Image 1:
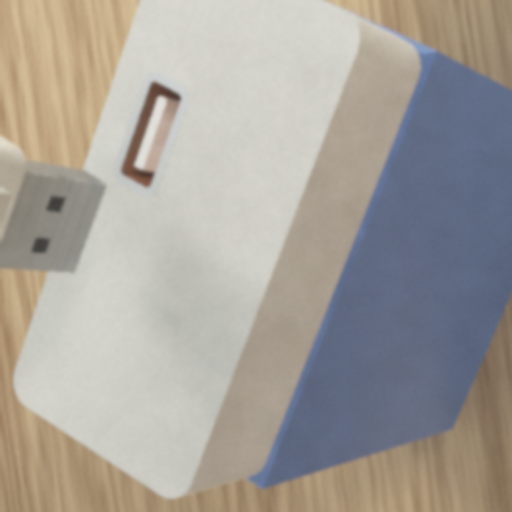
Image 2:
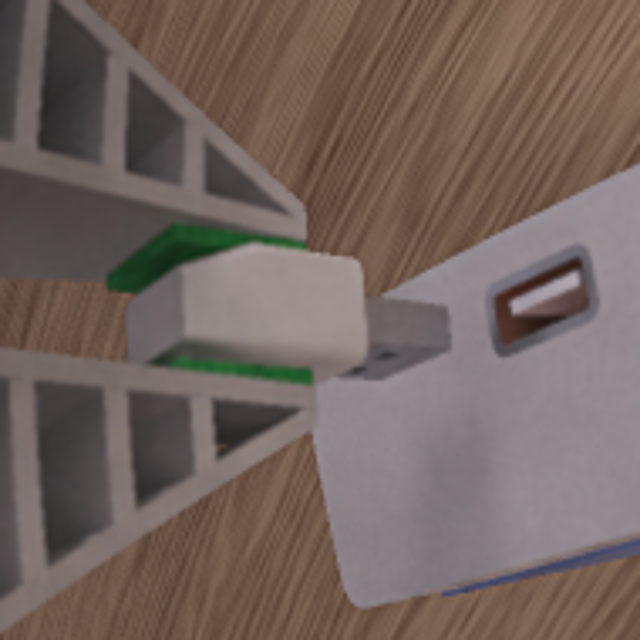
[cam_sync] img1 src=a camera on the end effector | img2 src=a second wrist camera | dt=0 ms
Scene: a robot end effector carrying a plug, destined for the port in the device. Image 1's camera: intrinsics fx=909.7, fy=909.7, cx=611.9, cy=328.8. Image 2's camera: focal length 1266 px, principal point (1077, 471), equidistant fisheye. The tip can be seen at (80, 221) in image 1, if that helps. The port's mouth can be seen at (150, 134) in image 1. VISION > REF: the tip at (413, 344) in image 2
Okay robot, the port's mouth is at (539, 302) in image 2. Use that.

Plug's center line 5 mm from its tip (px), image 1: (41, 217)
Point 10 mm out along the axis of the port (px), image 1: (83, 120)
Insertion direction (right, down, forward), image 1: [0.30, -0.04, 0.95]
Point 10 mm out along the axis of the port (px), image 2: (463, 300)
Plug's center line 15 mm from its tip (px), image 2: (289, 332)
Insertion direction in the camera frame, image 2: [0.35, -0.08, 0.93]
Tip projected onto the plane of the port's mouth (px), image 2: (460, 343)
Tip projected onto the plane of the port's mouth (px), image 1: (122, 225)
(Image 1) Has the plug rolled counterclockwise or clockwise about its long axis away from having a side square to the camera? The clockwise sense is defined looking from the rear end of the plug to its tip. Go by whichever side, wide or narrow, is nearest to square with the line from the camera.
Clockwise
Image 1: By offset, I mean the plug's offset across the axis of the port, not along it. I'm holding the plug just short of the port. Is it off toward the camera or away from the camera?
It's off away from the camera.
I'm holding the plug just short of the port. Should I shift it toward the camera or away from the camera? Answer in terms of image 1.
I should shift it toward the camera.
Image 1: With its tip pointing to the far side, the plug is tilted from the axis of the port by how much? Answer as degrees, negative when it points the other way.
-5
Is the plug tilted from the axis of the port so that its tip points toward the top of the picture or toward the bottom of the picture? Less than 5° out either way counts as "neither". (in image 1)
neither
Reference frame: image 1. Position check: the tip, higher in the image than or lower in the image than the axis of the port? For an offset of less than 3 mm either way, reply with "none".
Lower
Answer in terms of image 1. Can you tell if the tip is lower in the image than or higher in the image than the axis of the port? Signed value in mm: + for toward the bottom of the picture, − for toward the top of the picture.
11.9
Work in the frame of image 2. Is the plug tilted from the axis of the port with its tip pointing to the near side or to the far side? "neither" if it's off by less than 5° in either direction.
neither
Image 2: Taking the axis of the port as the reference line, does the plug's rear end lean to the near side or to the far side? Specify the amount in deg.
1° to the far side
